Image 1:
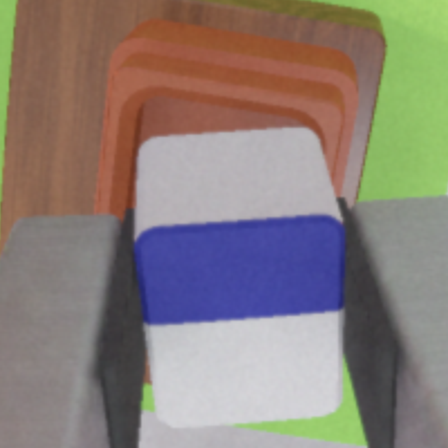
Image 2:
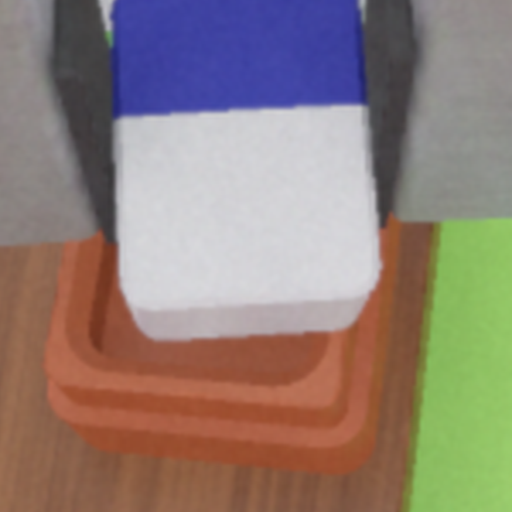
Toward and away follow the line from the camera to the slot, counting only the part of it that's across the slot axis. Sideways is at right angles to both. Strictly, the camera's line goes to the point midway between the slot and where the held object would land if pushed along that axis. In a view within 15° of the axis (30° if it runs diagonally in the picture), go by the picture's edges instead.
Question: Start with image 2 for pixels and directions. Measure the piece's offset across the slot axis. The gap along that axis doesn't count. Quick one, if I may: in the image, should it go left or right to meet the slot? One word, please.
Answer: left

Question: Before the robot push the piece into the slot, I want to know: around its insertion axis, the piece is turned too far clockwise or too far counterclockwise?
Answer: Too far counterclockwise

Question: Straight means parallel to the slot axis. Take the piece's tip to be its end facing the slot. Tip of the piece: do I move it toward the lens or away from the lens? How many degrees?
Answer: Toward the lens, 13°

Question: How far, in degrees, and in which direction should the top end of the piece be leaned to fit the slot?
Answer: 5° to the left
